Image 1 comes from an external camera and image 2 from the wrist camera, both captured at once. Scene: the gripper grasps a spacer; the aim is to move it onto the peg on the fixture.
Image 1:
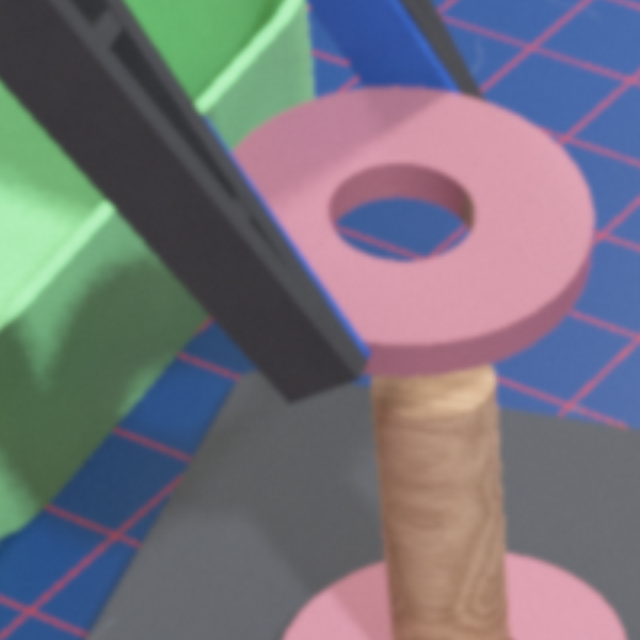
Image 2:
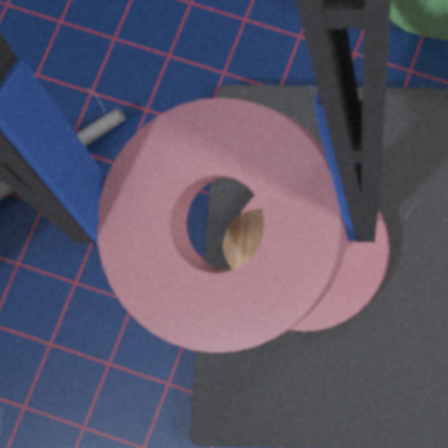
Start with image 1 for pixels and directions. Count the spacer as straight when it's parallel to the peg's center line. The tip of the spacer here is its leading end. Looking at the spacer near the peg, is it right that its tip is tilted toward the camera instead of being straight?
No
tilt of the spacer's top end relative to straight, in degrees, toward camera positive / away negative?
+7°
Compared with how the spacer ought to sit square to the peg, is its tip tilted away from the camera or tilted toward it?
Away from the camera
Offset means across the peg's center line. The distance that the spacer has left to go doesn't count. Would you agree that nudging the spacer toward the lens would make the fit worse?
No
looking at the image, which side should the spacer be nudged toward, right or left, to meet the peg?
right
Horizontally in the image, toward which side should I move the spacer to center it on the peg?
The right.
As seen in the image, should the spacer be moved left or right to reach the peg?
Right
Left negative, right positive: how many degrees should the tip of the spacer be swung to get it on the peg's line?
4°
